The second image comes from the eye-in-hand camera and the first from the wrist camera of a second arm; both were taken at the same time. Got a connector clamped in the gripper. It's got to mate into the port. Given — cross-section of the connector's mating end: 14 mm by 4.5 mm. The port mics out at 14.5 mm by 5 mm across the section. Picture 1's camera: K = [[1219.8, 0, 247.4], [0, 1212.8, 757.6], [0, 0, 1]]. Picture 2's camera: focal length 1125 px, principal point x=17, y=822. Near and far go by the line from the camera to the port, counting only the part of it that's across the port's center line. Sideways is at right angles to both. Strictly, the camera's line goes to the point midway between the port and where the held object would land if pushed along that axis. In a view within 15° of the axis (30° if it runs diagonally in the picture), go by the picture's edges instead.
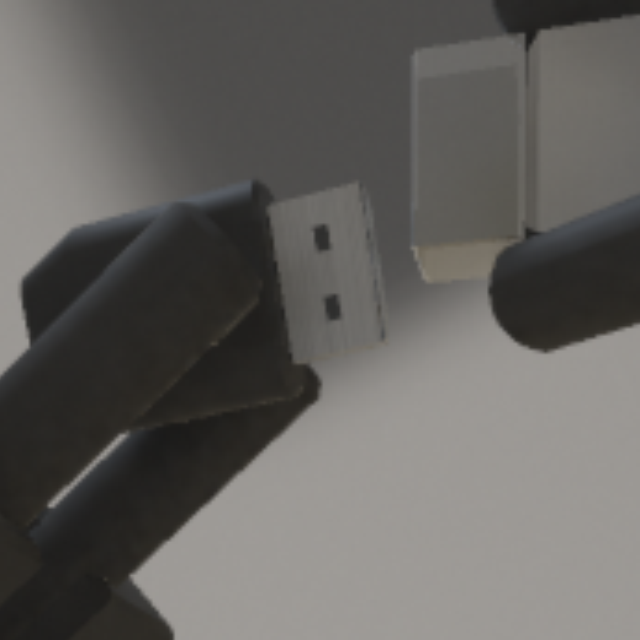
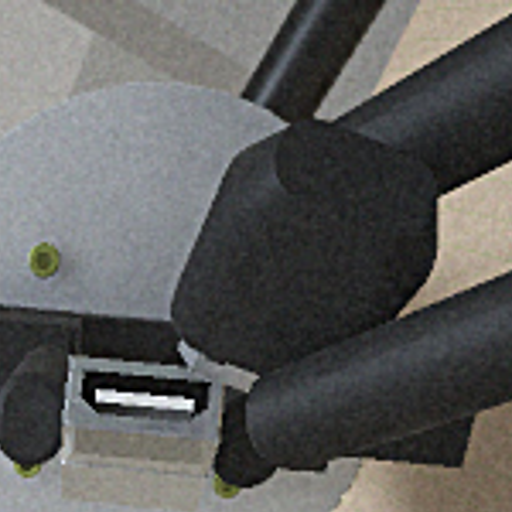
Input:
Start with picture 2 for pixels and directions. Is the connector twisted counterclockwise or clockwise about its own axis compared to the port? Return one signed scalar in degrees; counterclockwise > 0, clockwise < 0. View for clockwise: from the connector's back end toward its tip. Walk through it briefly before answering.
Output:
Across its tip, its midline runs from x=178, y=346 to x=296, y=391
Matched to the port, that would run from x=176, y=359 to x=299, y=378
So it's rolled about 12° clockwise
Answer: -12
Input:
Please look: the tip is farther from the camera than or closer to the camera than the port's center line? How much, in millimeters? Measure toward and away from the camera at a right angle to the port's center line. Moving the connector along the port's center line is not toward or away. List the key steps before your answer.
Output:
Picture 2: tip at x=237, y=369, port at x=144, y=397
Picture 1: tip at x=377, y=266, port at x=418, y=170
Let g be the gap along the axis, d the offset away from picture 2's camera, and s the offset to the right in picture 2
s ≈ 9.3 mm
In picture 2 it looks 4.3 mm out along the axis: 0.43 g + 0.9 d - 0.07 s = 4.3
In picture 1 it looks 4.2 mm out along the axis: 0.99 g + 0.13 d + 0.04 s = 4.2
Solving: g = 3.4 mm, d = 3.9 mm
Answer: farther, 3.9 mm
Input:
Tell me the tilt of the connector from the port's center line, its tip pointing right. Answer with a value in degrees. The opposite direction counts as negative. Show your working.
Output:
Tip at x=237, y=369
30 mm back along its center line: x=338, y=206
If it were straight, that would be at x=294, y=195
The difference has a component of 45.3 px right
At about 11.97 px/mm, that's 45.3 / 11.97 = 3.8 mm
Its back end leans asin(3.8 / 30) = 7° that way, so its tip points left
Answer: -7
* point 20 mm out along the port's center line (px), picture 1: x=214, y=197
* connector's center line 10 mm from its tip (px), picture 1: x=273, y=291
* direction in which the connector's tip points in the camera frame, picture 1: [0.95, -0.12, -0.29]
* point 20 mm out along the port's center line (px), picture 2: x=160, y=301
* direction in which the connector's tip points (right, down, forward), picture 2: [-0.09, 0.05, 0.99]
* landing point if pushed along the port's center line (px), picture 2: x=233, y=383
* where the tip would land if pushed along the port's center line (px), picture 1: x=413, y=262
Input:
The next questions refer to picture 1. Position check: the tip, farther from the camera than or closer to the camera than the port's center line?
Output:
closer
